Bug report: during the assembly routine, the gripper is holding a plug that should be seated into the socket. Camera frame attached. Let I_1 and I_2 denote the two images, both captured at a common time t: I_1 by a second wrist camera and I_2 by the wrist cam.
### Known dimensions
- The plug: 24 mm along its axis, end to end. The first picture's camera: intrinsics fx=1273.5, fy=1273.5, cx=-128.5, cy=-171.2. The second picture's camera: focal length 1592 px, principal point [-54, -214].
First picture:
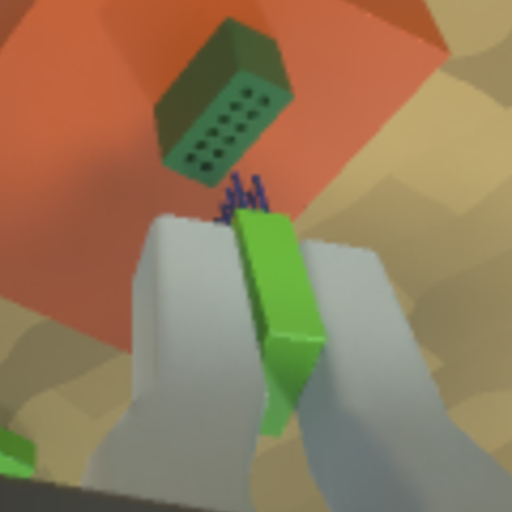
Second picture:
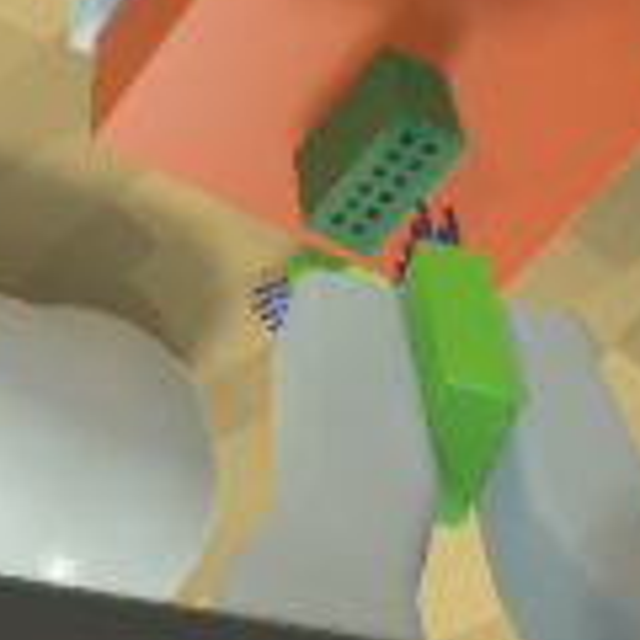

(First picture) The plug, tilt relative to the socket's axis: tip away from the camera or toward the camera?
toward

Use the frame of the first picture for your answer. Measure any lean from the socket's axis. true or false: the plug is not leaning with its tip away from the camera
true

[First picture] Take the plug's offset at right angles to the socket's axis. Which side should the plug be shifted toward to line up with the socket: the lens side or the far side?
the lens side

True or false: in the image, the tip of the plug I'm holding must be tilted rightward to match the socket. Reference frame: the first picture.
True

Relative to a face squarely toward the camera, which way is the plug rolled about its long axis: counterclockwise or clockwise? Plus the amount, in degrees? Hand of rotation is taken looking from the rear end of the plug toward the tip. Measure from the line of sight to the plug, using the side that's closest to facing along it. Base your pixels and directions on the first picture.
clockwise, 26°

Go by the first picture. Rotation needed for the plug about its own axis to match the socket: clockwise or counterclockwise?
clockwise

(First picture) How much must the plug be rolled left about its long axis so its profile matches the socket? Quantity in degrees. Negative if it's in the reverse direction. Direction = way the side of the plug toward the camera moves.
-19
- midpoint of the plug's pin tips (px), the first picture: [230, 213]
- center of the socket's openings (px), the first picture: [226, 130]
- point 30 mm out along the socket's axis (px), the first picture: [268, 315]
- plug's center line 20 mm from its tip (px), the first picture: [267, 353]
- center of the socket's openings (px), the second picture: [383, 186]
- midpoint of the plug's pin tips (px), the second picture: [417, 257]
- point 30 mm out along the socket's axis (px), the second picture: [433, 419]
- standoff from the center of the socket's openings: 1.26 cm
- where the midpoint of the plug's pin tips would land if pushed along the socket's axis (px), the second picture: [396, 170]
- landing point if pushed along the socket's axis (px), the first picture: [215, 143]
